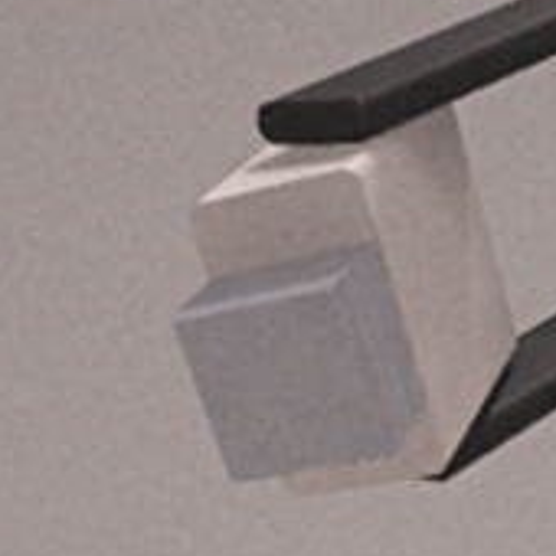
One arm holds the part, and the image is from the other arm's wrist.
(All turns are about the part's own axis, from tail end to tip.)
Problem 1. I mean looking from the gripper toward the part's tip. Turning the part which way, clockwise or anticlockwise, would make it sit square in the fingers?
Anticlockwise
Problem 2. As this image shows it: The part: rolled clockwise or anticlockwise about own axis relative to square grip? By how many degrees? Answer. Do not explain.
4° anticlockwise
